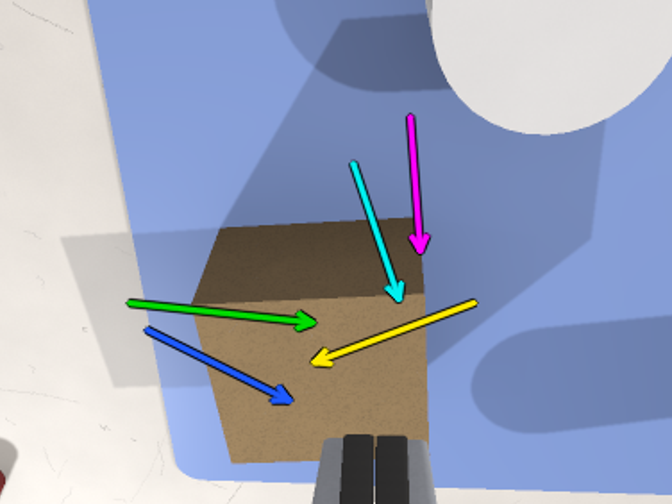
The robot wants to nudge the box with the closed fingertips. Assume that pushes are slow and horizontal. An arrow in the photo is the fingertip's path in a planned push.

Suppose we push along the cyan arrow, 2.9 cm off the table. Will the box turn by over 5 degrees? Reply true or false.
true
